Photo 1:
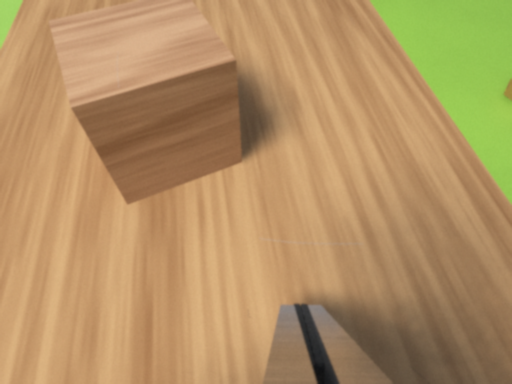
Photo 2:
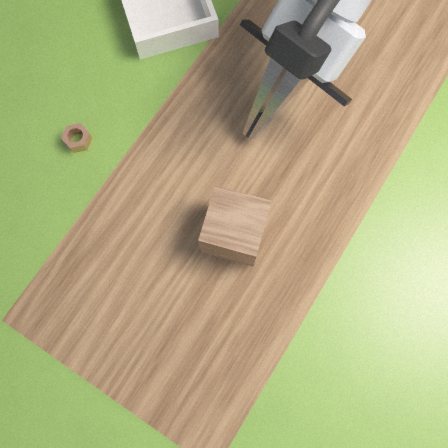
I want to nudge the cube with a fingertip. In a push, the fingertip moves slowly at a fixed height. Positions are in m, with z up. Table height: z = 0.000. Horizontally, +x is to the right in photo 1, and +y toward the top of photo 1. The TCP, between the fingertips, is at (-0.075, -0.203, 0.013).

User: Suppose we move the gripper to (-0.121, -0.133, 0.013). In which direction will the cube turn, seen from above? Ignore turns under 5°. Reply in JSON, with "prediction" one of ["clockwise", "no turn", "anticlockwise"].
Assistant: {"prediction": "no turn"}

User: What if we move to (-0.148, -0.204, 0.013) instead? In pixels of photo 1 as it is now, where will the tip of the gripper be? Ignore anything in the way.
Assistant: (64, 318)

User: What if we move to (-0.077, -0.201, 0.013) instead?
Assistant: (291, 308)

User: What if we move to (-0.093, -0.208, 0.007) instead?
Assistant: (242, 336)

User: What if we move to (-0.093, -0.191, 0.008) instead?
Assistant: (244, 283)
